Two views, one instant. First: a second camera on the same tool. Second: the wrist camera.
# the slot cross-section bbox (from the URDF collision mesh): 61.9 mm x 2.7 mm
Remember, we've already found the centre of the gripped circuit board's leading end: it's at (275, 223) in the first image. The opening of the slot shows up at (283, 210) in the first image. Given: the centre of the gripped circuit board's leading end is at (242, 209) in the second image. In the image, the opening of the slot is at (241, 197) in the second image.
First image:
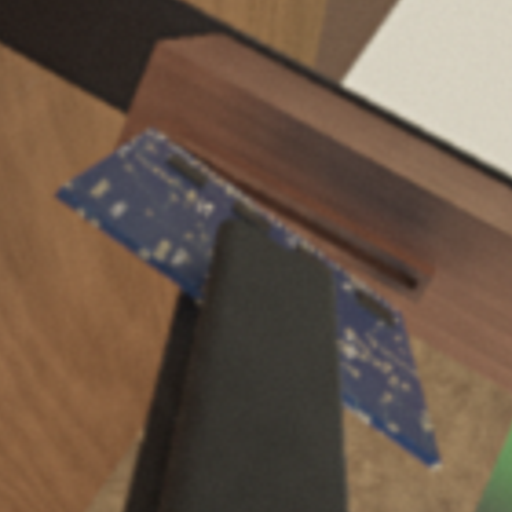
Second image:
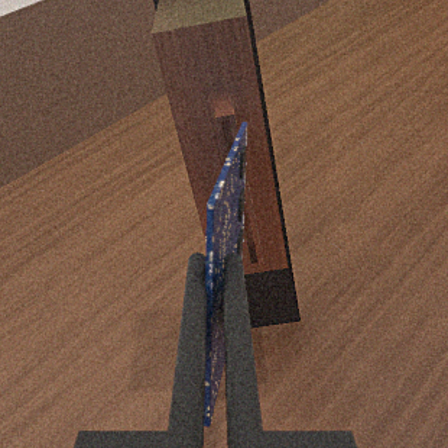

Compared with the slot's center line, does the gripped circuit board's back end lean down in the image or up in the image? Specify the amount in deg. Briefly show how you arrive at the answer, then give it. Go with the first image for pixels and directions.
Leading end at (275, 223)
10 mm back along its center line: (273, 236)
If it were straight, that would be at (258, 237)
The difference has a component of 1.6 px up in the image
At about 5.22 px/mm, that's 1.6 / 5.22 = 0.3 mm
Its back end leans asin(0.3 / 10) = 2° that way, so its leading end points down in the image
=> 2° up
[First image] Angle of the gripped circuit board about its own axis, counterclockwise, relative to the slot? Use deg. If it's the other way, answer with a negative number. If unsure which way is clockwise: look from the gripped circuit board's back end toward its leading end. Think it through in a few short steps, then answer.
Across its leading end, its midline runs from (153, 133) to (394, 311)
Matched to the slot, that would run from (139, 157) to (409, 288)
So it's rolled about 11° clockwise
=> -11
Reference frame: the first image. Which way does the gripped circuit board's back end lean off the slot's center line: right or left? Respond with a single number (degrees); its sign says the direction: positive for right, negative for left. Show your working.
Leading end at (275, 223)
10 mm back along its center line: (273, 236)
If it were straight, that would be at (258, 237)
The difference has a component of 13.9 px right
At about 5.13 px/mm, that's 13.9 / 5.13 = 2.7 mm
Its back end leans asin(2.7 / 10) = 16° that way, so its leading end points left
=> 16
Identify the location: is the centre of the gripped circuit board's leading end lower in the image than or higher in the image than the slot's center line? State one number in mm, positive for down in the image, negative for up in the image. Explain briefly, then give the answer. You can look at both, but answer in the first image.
Leading end at (275, 223), slot at (283, 210)
Gap along the axis ≈ 8.1 mm
Pushed straight in, it lands at (288, 213)
Its miss has a component of 2.9 px down in the image
Scale that way ≈ 4.75 px/mm
Offset = 2.9 / 4.75 = 0.6 mm
=> 0.6
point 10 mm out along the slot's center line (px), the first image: (267, 222)
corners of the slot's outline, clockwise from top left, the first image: (159, 133), (419, 280), (413, 292), (154, 144)
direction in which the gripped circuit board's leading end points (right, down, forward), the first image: [0.02, -0.17, 0.99]
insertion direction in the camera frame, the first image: [0.29, -0.19, 0.94]
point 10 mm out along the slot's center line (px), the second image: (242, 215)
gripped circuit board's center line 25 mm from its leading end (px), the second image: (231, 246)
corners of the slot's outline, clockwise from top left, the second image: (221, 121), (229, 120), (258, 262), (251, 263)
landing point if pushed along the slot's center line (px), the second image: (240, 194)
